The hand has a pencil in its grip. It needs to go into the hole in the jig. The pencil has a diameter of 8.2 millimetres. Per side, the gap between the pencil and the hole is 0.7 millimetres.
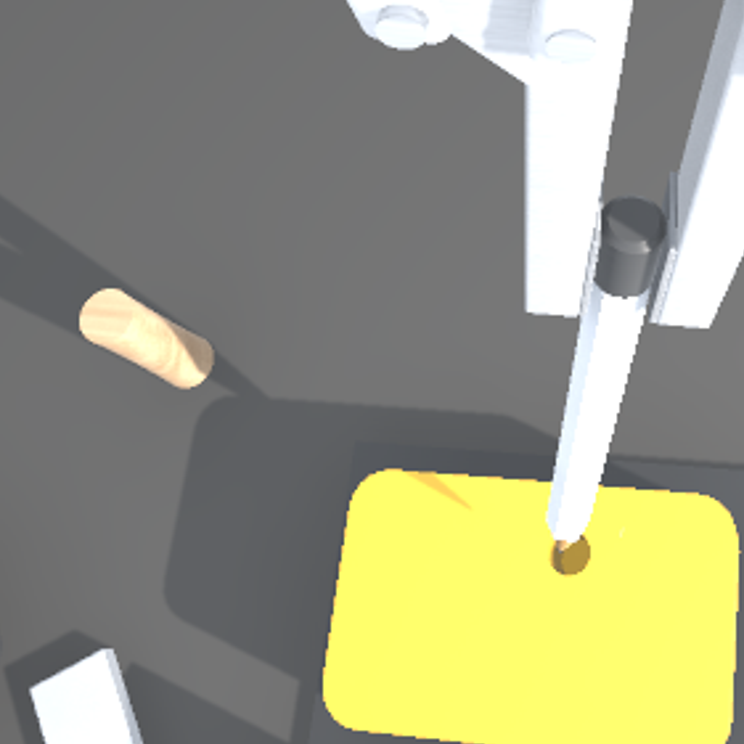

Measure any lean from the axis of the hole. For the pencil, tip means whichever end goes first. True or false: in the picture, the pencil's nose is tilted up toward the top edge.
False
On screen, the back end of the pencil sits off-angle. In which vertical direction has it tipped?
Up
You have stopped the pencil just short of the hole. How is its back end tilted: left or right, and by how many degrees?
Right, 12°
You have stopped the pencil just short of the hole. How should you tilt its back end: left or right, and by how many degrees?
Left, 12°
